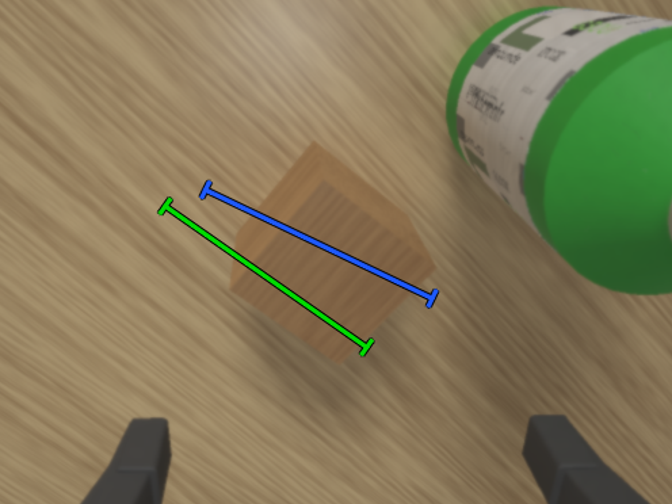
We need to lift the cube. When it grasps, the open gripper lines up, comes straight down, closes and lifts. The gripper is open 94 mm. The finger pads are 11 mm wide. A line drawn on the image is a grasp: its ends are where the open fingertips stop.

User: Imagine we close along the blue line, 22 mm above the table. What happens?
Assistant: It's held firmly, and lifts cleanly.
